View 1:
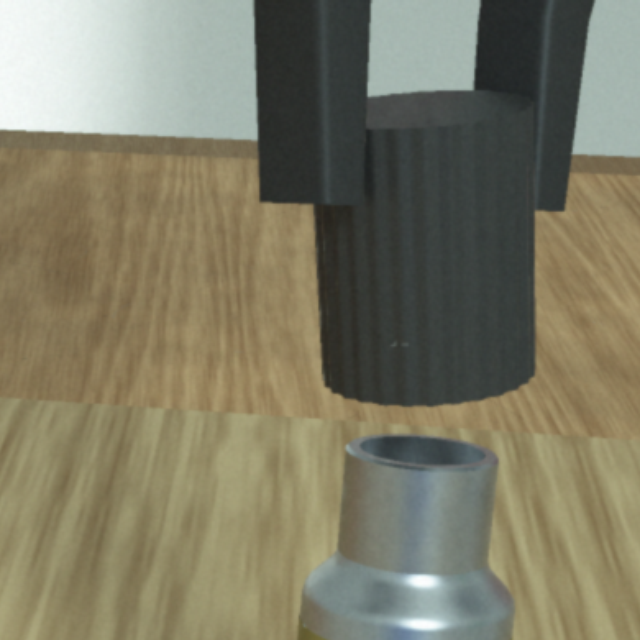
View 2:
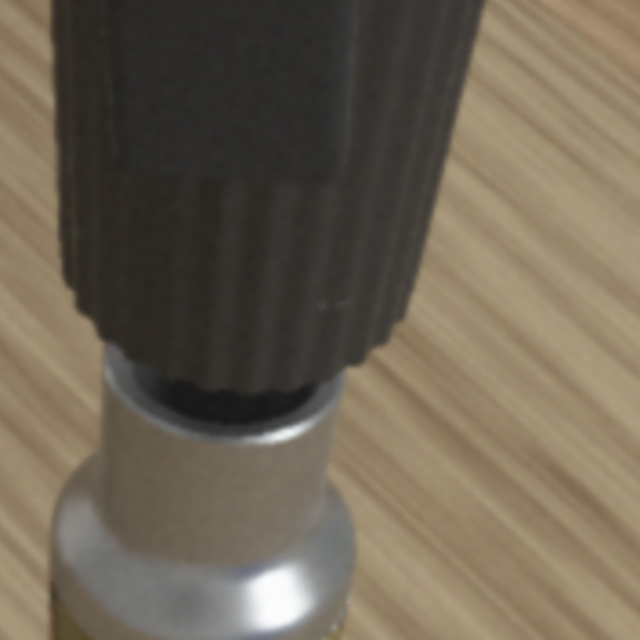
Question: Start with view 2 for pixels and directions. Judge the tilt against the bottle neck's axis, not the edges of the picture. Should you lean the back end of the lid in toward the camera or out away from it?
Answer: away
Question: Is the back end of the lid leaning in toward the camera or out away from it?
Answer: toward
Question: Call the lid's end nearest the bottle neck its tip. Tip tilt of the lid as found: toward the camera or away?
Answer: As found, the tip is tilted 10° away from the camera.
